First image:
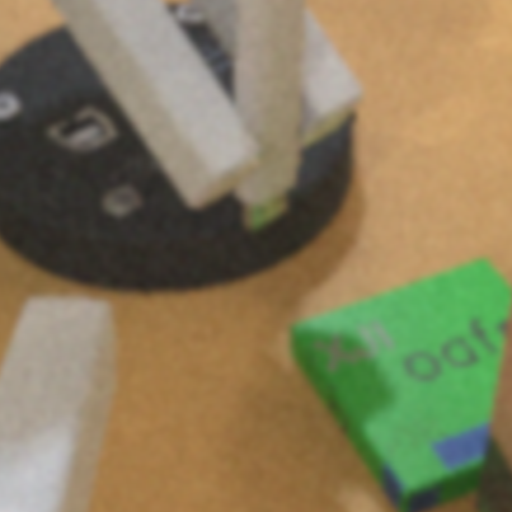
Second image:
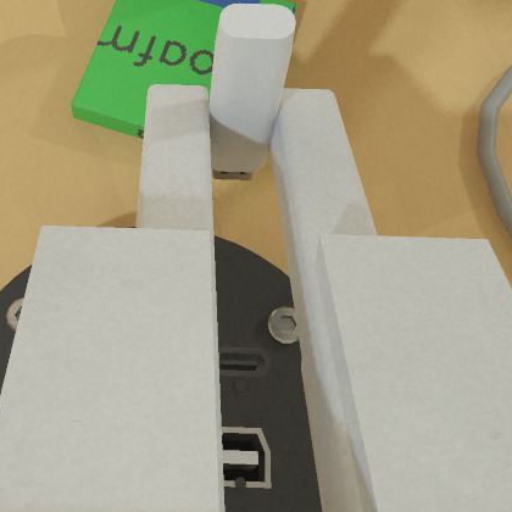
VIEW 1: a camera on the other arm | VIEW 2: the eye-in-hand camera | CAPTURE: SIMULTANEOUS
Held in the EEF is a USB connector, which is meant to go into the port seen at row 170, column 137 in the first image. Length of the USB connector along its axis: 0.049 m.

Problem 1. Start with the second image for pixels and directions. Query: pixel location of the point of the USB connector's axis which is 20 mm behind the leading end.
(241, 121)

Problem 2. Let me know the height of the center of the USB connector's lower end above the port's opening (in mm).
8.5 mm

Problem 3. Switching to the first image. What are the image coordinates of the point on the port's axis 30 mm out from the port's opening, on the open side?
(121, 30)

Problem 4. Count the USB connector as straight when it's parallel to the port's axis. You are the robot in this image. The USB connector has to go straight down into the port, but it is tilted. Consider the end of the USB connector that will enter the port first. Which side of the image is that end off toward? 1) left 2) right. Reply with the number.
1

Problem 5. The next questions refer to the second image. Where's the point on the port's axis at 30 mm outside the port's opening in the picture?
(256, 323)

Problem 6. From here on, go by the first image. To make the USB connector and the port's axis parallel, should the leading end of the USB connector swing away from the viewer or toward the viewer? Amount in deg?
Toward, 2.8°

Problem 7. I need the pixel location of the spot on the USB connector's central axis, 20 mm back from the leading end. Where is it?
(267, 123)

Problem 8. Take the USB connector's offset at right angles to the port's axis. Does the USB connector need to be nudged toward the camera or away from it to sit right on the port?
Away from it

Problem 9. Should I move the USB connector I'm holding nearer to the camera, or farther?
I should move it farther.

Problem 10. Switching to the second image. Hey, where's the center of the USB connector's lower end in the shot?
(232, 174)

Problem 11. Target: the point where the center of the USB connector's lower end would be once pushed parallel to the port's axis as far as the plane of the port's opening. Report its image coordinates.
(229, 191)

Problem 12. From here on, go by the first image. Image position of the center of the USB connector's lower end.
(264, 216)

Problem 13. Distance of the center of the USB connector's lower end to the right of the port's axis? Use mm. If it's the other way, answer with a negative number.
+22.0

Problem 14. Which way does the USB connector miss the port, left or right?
right

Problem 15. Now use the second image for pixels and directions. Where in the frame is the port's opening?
(240, 361)

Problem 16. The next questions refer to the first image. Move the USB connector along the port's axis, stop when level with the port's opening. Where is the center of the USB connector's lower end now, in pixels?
(265, 254)

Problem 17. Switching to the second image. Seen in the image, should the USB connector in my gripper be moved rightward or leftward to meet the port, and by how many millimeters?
Rightward, 10.3 mm

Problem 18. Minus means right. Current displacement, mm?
10.3 mm

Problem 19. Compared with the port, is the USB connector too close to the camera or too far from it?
Too far

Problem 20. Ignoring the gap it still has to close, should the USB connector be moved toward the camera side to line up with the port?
Yes
